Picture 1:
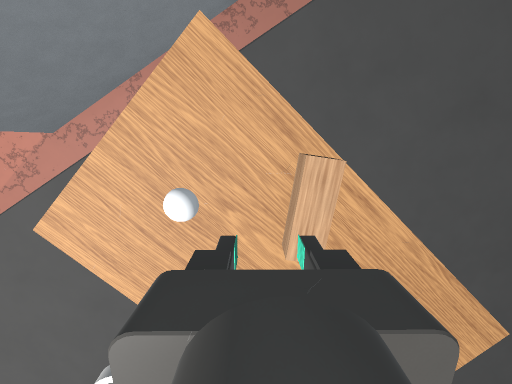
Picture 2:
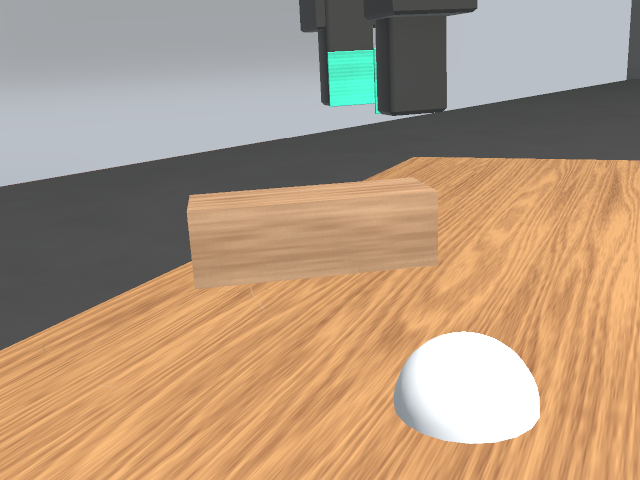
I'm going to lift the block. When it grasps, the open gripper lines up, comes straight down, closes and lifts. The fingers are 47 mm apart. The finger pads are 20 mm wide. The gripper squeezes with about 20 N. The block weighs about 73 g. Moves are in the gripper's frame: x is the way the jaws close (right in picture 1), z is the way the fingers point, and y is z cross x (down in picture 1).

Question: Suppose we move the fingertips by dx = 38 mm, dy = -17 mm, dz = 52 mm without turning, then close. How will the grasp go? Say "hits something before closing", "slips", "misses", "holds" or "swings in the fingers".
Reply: hits something before closing

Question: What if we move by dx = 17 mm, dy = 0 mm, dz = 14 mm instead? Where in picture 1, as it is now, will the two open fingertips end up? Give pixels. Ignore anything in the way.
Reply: (259, 238) and (314, 238)

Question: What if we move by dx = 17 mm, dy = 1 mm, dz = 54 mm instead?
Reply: (258, 222) and (303, 222)

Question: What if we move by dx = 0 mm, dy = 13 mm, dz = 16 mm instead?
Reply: (239, 251) and (293, 251)
